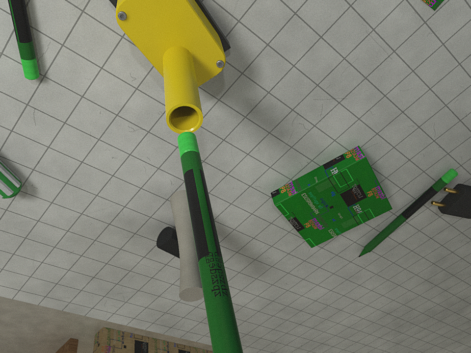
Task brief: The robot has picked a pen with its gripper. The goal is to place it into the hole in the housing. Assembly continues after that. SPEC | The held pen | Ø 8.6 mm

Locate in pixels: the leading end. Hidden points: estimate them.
(186, 137)
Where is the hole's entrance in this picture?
(184, 119)
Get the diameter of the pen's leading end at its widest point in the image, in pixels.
15 px
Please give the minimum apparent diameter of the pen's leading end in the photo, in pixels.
11 px
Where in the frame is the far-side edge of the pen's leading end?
(187, 143)
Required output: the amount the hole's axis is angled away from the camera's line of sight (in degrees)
34°
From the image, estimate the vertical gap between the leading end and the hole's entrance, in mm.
9 mm
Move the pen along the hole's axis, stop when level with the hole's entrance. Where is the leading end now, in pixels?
(185, 125)
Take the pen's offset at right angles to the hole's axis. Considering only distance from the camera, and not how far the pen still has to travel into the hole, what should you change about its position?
Move it closer to the camera
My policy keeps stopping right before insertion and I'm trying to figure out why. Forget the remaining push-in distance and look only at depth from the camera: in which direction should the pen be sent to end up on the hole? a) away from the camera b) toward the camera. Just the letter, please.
b
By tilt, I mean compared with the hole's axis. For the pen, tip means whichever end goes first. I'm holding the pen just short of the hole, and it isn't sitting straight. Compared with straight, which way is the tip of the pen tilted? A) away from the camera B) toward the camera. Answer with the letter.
B
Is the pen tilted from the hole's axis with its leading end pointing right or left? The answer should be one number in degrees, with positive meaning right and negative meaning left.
-3
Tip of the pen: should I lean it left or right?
Right.
